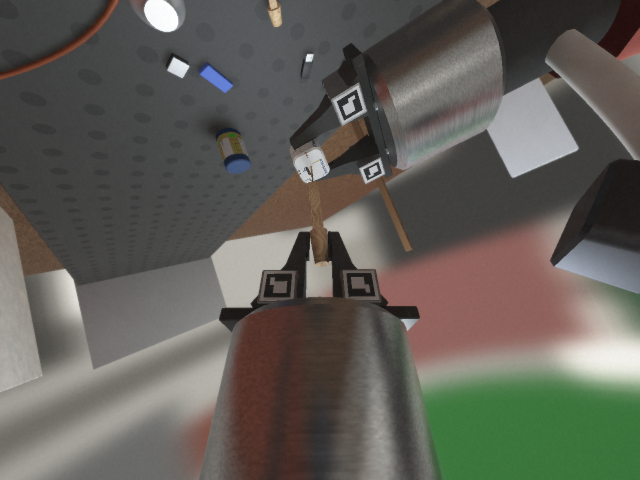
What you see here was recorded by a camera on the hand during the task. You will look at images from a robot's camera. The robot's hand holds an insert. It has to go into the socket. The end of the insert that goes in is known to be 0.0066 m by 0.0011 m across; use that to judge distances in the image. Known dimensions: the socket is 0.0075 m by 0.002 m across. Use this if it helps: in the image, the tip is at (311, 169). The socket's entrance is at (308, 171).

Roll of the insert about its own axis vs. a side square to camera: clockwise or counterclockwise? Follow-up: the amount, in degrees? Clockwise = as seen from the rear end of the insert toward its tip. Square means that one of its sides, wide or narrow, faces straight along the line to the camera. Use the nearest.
Unclear from this view: probably between 21° clockwise and 9° counterclockwise. A closer look or another angle would help.

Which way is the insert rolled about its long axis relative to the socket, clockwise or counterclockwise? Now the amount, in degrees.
Can't tell exactly from this view: probably between 31° clockwise and 1° clockwise. A closer look or another angle would help.

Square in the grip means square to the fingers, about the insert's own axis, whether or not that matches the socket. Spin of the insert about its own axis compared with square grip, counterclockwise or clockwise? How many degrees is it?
Can't tell exactly from this view: somewhere between 22° clockwise and 8° counterclockwise. I'd look again from closer, or from another side.

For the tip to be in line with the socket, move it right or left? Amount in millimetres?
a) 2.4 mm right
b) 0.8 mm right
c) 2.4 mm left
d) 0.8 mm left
c

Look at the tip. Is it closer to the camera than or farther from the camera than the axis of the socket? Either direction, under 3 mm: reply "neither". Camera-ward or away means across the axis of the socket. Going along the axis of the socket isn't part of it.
neither

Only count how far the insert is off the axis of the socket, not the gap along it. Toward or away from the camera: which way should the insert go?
Away from the camera

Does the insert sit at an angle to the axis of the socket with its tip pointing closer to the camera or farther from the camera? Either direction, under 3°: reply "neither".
Closer

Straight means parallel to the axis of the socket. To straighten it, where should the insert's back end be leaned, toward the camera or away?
It should be leaned toward the camera.
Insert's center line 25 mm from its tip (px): (314, 199)
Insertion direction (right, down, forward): [-0.23, -0.77, 0.59]
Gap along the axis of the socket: 1.3 mm
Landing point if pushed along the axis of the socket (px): (310, 167)
